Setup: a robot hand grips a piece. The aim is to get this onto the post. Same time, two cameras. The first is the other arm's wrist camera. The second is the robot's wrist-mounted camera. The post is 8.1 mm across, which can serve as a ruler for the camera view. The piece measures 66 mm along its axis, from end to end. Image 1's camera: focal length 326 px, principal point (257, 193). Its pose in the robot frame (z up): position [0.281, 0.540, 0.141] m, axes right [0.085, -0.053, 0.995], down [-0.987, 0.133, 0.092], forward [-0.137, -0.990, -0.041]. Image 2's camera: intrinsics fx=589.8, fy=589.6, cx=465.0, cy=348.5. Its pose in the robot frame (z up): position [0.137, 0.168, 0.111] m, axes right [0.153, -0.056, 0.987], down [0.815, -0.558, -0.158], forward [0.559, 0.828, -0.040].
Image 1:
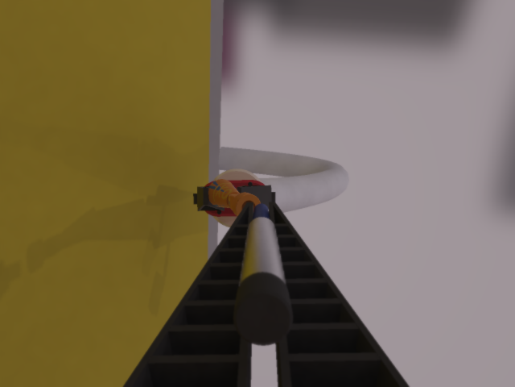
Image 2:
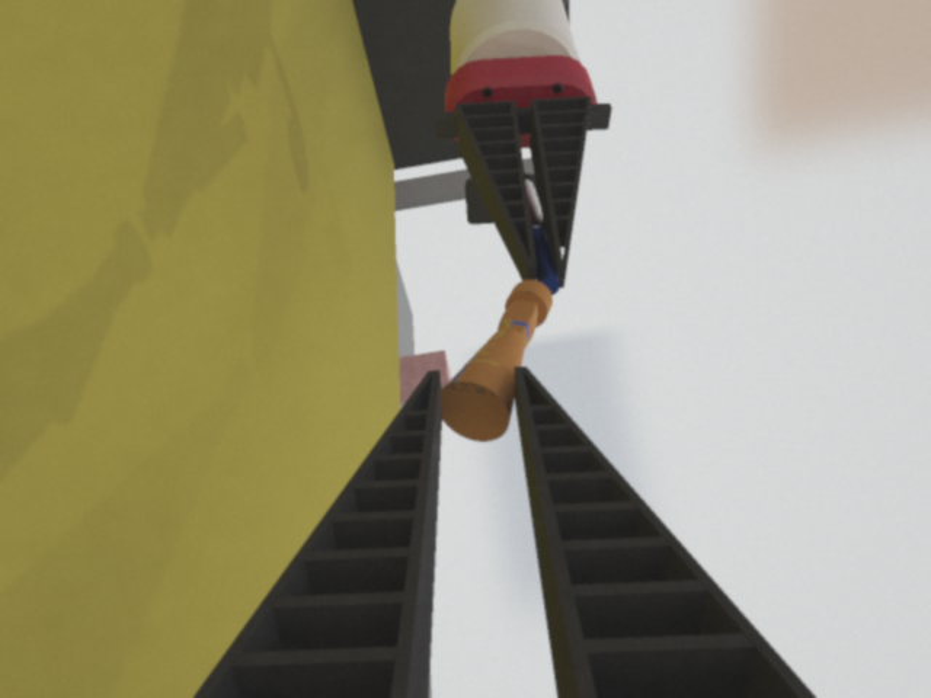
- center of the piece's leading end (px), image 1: (248, 207)
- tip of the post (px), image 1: (261, 210)
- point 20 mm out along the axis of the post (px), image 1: (261, 204)
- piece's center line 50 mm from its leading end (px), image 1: (226, 196)
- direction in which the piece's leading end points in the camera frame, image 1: [0.34, 0.13, -0.93]
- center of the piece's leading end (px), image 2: (531, 298)
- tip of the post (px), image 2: (549, 287)
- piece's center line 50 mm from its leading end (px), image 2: (489, 379)
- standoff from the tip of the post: 7.0 mm
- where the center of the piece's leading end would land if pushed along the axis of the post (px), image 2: (530, 289)
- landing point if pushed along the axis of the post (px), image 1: (248, 209)
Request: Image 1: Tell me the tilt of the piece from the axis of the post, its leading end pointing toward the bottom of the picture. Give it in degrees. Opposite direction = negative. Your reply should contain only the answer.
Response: 0
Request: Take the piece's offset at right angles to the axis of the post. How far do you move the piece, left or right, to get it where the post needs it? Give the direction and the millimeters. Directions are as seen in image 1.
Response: 7.2 mm right
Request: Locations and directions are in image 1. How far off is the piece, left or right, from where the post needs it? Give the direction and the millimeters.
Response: 7.2 mm left
